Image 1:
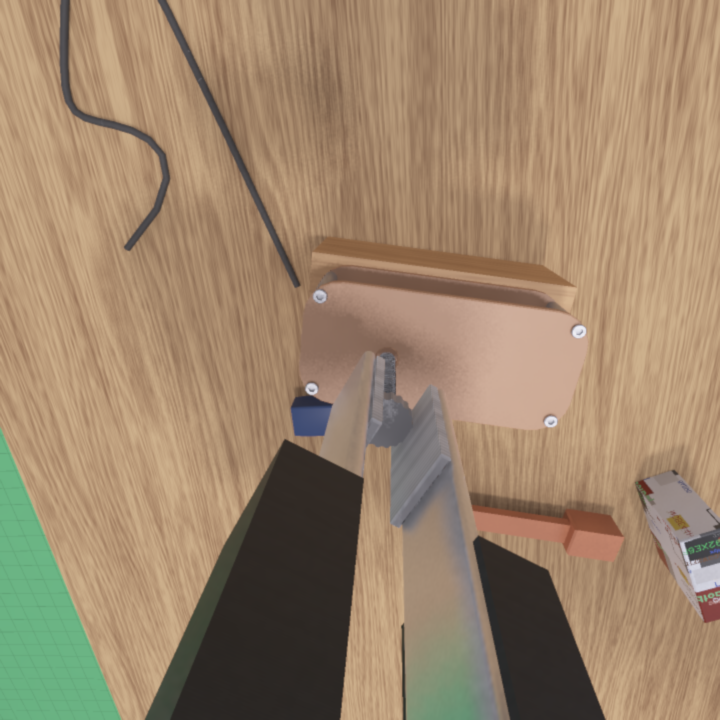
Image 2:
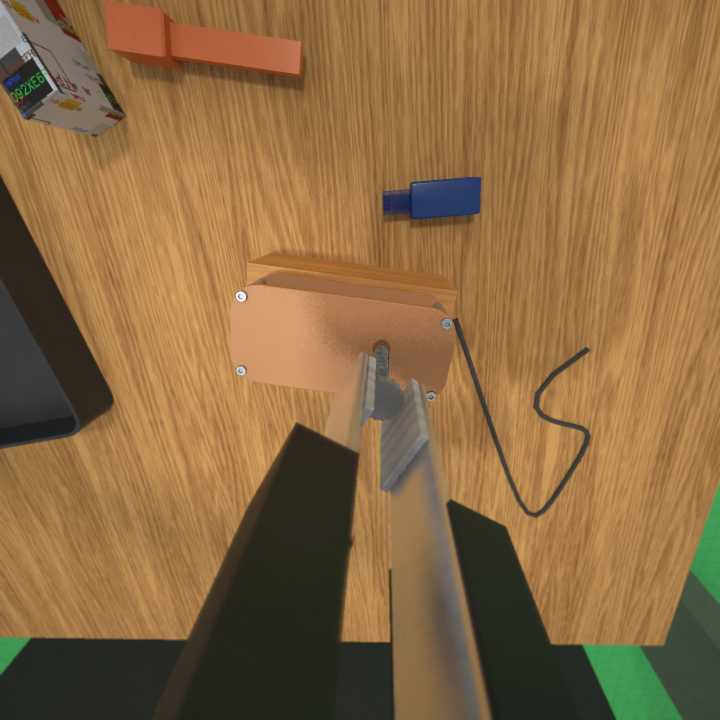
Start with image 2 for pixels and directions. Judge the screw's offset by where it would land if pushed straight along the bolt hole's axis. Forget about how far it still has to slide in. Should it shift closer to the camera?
Yes
